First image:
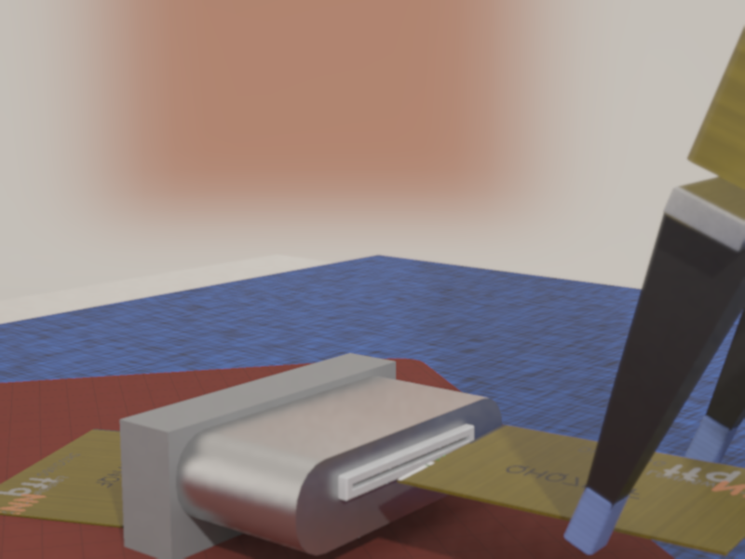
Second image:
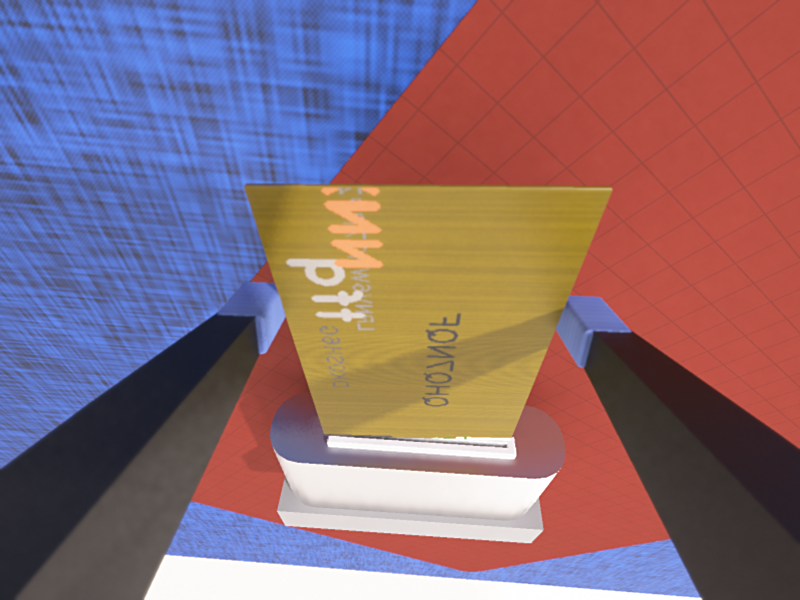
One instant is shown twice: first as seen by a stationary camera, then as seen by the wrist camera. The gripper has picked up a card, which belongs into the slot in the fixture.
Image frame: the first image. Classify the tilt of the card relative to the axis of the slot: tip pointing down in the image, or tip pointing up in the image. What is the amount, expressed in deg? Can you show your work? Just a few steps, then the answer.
Tip at (453, 451)
50 mm back along its center line: (624, 485)
If it were straight, that would be at (620, 490)
The difference has a component of 4.9 px up in the image
At about 4.07 px/mm, that's 4.9 / 4.07 = 1.2 mm
Its tail end leans asin(1.2 / 50) = 1° that way, so its tip points down in the image
Answer: down, 1°
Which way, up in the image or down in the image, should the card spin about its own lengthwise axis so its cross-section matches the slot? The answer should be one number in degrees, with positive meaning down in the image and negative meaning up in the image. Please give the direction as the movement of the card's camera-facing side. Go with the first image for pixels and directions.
-1
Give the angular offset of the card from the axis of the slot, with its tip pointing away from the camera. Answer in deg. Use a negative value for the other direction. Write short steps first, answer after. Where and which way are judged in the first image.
If it were straight, the card would be seen about 58° from end-on
It's seen about 60° from end-on
Its tail end leans 60 - 58 = 2° farther from the camera, so its tip points closer to the camera
Answer: -2
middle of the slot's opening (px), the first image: (414, 461)
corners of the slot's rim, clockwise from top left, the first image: (355, 483), (467, 436), (467, 440), (355, 488)
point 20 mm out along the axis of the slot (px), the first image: (475, 475)
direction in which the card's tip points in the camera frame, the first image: [-0.81, -0.09, 0.58]
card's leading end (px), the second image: (416, 436)
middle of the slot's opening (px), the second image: (421, 439)
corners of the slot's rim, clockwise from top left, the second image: (340, 432), (503, 443), (504, 447), (339, 435)
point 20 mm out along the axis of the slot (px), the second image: (426, 409)
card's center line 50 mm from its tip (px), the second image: (420, 333)
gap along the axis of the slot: 11.4 mm
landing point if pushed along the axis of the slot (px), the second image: (414, 452)
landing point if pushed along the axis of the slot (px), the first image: (419, 443)
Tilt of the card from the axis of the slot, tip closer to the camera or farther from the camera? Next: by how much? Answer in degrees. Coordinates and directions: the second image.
farther, 1°
